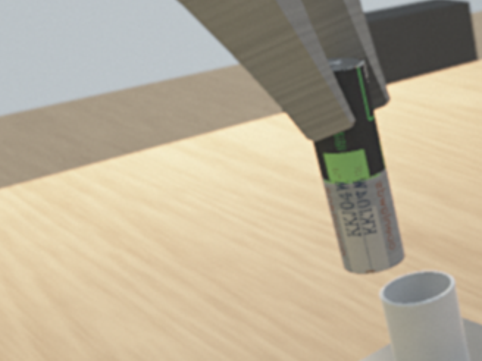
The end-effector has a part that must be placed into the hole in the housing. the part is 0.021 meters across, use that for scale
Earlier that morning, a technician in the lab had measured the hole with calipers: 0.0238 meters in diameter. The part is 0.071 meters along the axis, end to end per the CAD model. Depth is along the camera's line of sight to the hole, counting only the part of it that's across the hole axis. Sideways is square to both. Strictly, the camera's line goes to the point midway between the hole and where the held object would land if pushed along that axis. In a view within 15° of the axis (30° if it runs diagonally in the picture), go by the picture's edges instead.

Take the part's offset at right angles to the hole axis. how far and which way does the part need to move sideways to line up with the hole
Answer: 12.2 mm right
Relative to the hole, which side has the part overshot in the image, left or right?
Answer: Left
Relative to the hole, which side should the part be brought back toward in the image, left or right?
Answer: Right
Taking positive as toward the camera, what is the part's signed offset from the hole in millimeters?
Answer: -5.9 mm
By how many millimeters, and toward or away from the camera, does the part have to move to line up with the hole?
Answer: 5.9 mm toward the camera.
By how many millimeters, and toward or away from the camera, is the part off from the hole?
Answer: 5.9 mm away from the camera.
